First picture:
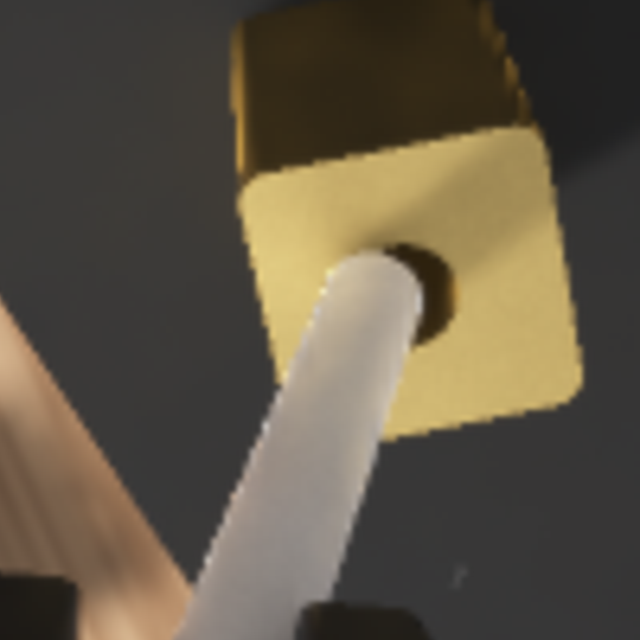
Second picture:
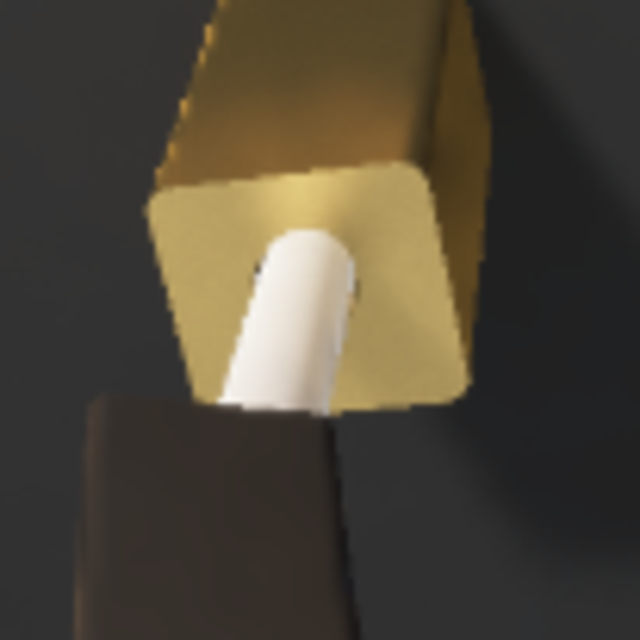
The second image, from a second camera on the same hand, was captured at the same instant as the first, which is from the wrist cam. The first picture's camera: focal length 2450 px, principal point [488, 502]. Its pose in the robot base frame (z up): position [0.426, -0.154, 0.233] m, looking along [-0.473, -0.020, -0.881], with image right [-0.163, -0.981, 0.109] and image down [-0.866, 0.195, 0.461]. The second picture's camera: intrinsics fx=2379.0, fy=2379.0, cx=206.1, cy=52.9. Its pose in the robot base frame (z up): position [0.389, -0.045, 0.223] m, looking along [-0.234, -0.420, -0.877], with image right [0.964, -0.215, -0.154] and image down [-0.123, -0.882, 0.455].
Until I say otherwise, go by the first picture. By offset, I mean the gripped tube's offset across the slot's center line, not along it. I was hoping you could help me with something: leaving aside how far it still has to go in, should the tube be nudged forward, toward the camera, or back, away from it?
back
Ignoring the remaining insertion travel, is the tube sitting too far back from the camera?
No.
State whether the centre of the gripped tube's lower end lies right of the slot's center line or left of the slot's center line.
left
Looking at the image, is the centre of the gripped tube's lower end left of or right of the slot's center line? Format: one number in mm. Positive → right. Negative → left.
-2.3
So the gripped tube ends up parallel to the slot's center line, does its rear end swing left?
no
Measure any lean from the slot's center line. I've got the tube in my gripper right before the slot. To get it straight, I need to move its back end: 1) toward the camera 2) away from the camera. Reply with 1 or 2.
2
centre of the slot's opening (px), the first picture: [403, 297]
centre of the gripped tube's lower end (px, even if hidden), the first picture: [374, 295]
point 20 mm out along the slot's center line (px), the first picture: [423, 399]
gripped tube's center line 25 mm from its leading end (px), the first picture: [328, 417]
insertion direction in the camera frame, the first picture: [-0.11, -0.46, 0.88]
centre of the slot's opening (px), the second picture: [304, 286]
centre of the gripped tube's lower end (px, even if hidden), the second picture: [309, 269]
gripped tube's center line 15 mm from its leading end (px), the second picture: [293, 333]
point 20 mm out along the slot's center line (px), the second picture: [276, 418]
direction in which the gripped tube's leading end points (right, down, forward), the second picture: [0.13, -0.27, 0.95]
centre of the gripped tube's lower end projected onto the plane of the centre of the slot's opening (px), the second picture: [311, 264]
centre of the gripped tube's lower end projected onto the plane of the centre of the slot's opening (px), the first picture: [373, 291]
